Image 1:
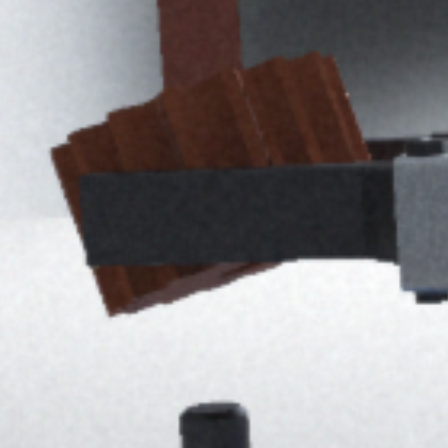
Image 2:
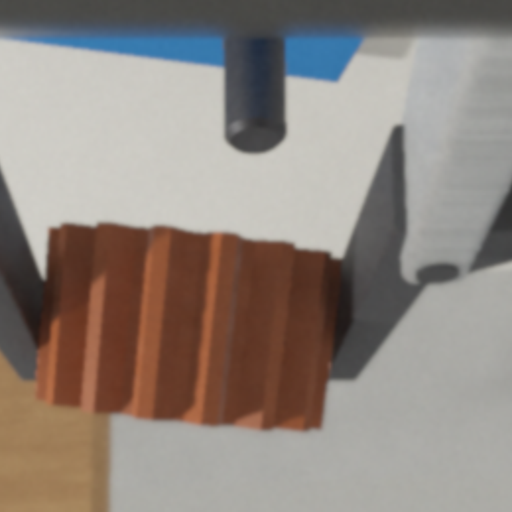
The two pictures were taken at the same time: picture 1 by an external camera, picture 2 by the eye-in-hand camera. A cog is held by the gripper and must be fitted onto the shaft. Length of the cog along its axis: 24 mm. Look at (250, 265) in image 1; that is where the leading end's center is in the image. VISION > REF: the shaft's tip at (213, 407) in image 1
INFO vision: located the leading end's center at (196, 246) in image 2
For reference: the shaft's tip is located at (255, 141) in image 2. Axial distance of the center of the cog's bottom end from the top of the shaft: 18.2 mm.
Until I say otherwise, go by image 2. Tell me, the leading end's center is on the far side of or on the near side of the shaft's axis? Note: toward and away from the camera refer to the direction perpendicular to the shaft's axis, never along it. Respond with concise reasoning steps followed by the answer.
Image 2: leading end at (196, 246), shaft at (255, 141)
Image 1: leading end at (250, 265), shaft at (213, 407)
Let g be the gap along the axis, d the offset away from image 2's camera, and s the offset to the right in image 2
s ≈ -8.6 mm
In image 2 it looks 13.5 mm out along the axis: 0.87 g + 0.5 d + 0.02 s = 13.5
In image 1 it looks 6.4 mm across the axis (right is positive): -0.96 d - 0.27 s = 6.4
Solving: g = 18.2 mm, d = -4.2 mm
Answer: Near side
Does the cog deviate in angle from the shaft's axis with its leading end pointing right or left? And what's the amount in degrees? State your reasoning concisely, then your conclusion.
Leading end at (196, 246)
20 mm back along its center line: (181, 387)
If it were straight, that would be at (196, 382)
The difference has a component of 16.7 px left
At about 7.04 px/mm, that's 16.7 / 7.04 = 2.4 mm
Its tail end leans asin(2.4 / 20) = 7° that way, so its leading end points right
Answer: 7 degrees right
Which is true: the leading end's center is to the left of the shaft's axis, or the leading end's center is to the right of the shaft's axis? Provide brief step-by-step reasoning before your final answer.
Leading end at (196, 246), shaft at (255, 141)
Gap along the axis ≈ 18.2 mm
Pushed straight on, it lands at (196, 126)
Its miss has a component of 58.9 px left
Scale that way ≈ 6.84 px/mm
Offset = 58.9 / 6.84 = 8.6 mm
Answer: Left
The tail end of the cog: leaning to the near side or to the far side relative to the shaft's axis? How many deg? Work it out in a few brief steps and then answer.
If it were straight, the cog would be seen about 65° from end-on
It's seen about 84° from end-on
Its tail end leans 84 - 65 = 19° to the far side, so its leading end points to the near side
Answer: 19 degrees to the far side
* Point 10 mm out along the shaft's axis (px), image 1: (208, 334)
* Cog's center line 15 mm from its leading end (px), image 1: (213, 165)
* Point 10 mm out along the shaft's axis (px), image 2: (256, 204)
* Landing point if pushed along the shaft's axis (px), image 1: (258, 394)
